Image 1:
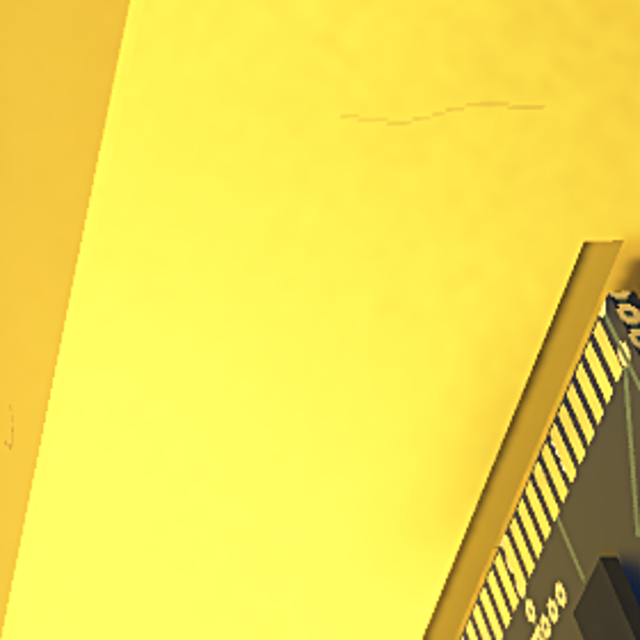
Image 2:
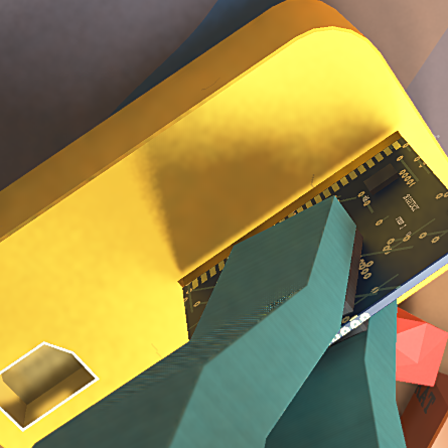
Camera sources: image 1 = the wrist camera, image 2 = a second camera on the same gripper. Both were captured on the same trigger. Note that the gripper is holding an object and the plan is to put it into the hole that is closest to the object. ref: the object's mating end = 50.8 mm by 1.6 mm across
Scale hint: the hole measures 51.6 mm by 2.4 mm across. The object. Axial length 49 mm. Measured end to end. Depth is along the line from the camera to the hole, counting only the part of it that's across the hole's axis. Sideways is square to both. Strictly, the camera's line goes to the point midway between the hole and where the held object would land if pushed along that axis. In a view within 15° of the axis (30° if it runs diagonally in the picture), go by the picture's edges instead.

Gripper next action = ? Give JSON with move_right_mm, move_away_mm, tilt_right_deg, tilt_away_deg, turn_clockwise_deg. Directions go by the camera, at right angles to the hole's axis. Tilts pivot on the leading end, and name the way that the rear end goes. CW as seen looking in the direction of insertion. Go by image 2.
{"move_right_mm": -0.3, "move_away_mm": 0.1, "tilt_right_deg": 0, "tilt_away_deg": 0, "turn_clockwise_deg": 0}

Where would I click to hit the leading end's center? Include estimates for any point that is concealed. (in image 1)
(512, 538)

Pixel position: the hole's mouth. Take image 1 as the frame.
(497, 495)

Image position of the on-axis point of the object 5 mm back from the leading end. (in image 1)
(540, 607)

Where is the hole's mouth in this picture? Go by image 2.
(291, 209)

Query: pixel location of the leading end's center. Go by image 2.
(295, 214)

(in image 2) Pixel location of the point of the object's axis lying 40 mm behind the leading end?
(333, 305)

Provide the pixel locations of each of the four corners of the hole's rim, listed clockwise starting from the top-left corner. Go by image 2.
(177, 281), (397, 129), (404, 139), (184, 290)

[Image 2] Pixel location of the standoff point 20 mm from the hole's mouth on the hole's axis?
(307, 249)

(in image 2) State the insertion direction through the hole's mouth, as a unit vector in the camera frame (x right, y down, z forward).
[-0.27, -0.34, 0.90]

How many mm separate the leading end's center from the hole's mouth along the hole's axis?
3.0 mm

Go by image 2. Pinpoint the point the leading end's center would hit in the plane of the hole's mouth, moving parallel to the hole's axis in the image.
(292, 209)

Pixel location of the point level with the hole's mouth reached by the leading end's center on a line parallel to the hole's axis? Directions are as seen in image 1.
(496, 498)
